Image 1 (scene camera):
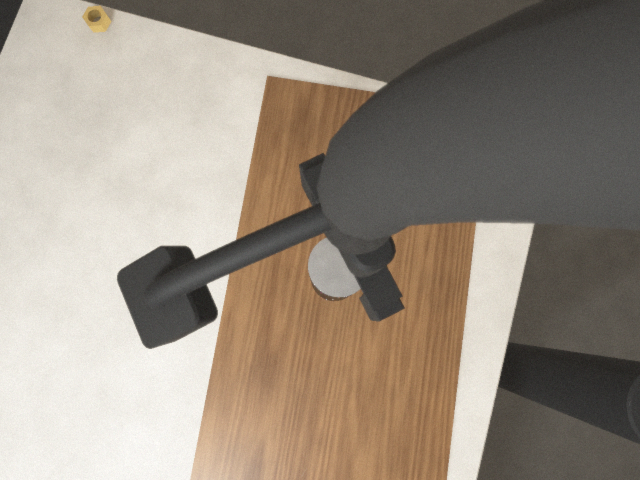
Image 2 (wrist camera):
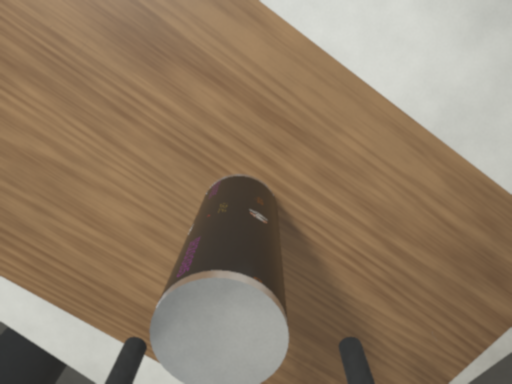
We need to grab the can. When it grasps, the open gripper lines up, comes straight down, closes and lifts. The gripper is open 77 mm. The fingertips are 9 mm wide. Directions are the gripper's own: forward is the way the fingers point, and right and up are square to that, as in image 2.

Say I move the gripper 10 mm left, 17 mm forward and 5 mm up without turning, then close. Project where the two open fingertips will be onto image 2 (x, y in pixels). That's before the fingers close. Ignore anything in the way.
[134, 308] and [308, 308]

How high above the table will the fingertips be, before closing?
110 mm

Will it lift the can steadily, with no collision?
Yes

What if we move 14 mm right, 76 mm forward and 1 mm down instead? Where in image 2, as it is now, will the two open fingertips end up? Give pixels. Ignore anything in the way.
[208, 257] and [339, 256]

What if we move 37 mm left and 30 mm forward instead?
[90, 301] and [249, 300]

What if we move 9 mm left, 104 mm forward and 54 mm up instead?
[171, 154] and [296, 153]

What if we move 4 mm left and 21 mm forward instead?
[152, 312] and [322, 312]
